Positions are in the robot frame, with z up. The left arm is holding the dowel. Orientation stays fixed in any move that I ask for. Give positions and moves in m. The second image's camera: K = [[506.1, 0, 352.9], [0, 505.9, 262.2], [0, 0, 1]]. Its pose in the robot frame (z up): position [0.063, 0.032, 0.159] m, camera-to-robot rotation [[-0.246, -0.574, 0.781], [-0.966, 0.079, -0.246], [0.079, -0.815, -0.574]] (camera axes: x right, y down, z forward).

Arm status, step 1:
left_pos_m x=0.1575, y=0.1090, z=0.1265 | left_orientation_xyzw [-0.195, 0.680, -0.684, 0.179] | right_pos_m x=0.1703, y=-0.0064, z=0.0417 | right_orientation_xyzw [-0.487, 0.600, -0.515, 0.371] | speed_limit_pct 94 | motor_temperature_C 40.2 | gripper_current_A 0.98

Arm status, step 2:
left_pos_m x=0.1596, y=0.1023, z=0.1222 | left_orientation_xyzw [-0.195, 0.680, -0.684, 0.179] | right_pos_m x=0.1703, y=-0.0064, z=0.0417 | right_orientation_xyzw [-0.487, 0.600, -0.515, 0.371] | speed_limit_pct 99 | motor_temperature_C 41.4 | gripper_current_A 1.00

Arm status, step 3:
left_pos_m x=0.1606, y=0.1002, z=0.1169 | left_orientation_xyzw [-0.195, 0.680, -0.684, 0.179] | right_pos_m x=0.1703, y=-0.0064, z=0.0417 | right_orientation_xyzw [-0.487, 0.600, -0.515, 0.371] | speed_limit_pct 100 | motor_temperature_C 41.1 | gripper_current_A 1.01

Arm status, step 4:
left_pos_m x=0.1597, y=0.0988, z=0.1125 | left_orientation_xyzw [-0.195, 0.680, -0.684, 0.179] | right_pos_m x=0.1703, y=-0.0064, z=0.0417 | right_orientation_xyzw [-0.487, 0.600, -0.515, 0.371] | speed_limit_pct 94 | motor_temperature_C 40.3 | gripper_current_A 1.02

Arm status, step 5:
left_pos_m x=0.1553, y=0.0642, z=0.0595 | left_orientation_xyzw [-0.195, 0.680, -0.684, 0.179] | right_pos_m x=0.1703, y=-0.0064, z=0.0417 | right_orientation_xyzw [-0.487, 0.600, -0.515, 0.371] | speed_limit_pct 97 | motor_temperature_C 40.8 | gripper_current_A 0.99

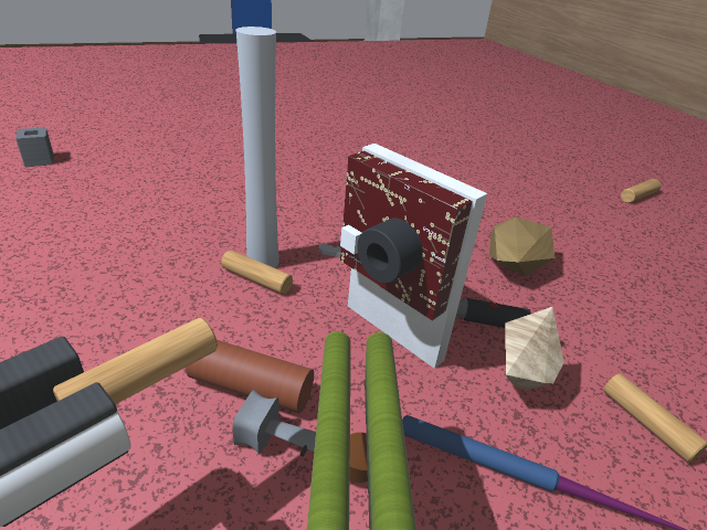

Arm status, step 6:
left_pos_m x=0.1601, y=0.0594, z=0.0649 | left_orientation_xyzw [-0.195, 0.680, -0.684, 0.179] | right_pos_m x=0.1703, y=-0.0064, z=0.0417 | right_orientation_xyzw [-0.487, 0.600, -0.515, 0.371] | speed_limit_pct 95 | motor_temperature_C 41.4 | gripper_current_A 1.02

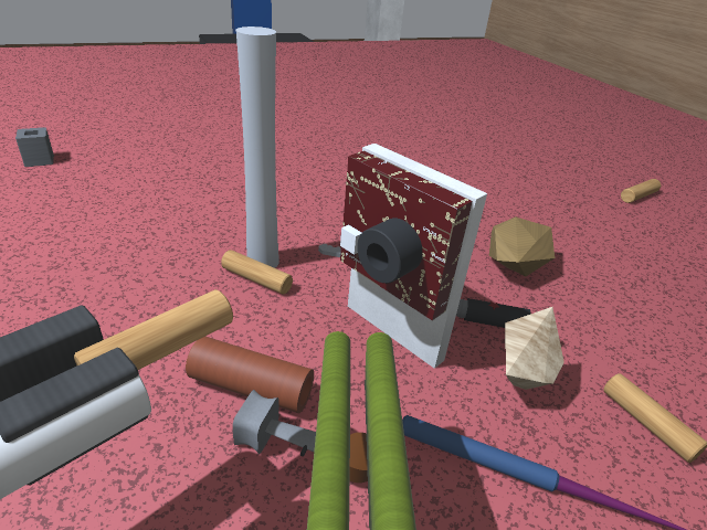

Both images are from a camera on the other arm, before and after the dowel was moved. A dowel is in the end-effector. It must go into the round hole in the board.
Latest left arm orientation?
[-0.195, 0.680, -0.684, 0.179]
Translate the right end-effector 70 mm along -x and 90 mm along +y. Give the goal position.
x=0.1003, y=0.0836, z=0.0417
